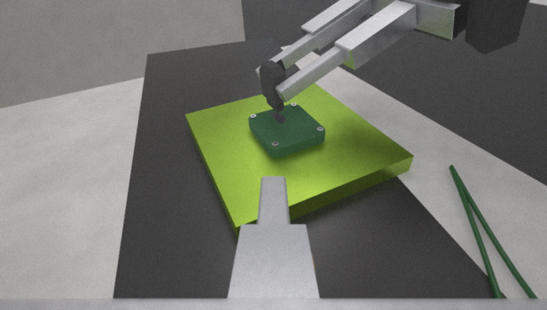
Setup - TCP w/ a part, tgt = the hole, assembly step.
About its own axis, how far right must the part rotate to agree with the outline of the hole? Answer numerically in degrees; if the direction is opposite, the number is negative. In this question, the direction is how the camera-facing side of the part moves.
-1.5
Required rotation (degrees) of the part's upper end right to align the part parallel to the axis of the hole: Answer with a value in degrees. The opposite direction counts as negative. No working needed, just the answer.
4.2
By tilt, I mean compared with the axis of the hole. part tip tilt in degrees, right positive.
4.2
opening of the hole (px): (278, 117)
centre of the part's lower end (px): (276, 106)
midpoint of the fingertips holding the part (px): (269, 85)
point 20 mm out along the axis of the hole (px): (278, 97)
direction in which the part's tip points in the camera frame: [0.12, 0.78, 0.62]
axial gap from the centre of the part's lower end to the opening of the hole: 11 mm
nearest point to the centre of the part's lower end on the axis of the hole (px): (278, 106)
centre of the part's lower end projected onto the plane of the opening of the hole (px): (276, 117)
